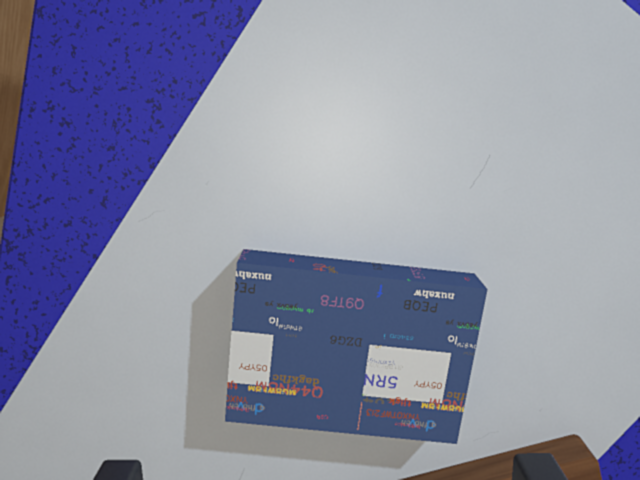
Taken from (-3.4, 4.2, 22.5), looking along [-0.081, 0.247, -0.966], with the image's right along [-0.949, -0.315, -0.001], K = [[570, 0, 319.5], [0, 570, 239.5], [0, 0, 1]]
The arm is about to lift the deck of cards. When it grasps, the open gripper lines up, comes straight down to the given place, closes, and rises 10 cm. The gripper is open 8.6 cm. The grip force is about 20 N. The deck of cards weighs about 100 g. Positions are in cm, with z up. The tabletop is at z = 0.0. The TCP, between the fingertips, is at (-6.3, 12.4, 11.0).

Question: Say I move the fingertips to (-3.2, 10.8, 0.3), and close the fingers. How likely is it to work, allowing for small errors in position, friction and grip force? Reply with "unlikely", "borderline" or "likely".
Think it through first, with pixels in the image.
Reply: Open fingertips: (157, 247) and (370, 243)
Their height above the table: 0.3 cm
Way in: clear.
The fingers overlap it by 1.6 cm from their tips.
They only catch its edge, so the first finger pushes it aside.
Answer: unlikely
